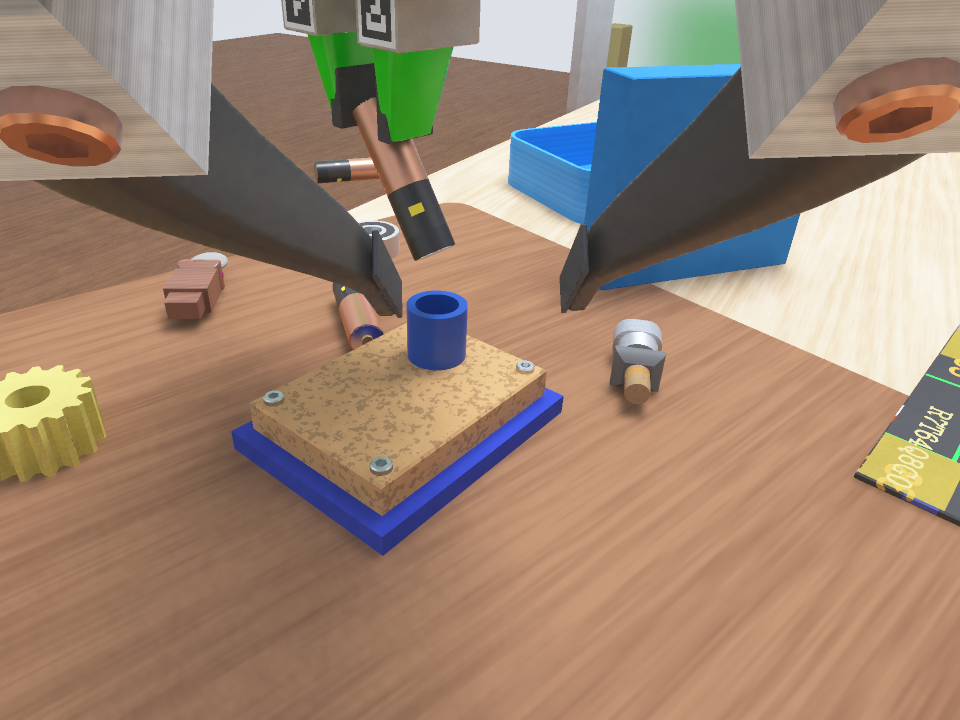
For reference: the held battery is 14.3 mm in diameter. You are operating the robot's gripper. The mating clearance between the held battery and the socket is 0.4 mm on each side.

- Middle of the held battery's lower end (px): (435, 253)
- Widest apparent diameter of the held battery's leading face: 44 px
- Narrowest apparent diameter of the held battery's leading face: 2 px
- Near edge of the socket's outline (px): (437, 314)
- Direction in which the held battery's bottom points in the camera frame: [0.38, 0.92, 0.11]
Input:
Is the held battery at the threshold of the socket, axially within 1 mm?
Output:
No
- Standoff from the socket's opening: 20.9 mm
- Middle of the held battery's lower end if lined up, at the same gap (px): (437, 247)
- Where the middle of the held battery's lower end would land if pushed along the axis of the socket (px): (434, 310)
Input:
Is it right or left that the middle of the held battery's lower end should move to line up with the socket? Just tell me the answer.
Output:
Right
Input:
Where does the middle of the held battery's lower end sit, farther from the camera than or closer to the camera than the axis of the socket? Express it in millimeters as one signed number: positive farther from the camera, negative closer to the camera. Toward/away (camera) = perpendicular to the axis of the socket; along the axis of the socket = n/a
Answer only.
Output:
-4.9
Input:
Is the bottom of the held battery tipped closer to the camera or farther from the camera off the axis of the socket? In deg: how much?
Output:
Closer, 26.3 degrees
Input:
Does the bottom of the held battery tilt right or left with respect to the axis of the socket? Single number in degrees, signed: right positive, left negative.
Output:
23.3
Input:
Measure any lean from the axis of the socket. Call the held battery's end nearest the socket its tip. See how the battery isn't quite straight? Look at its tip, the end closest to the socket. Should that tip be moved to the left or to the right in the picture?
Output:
Left
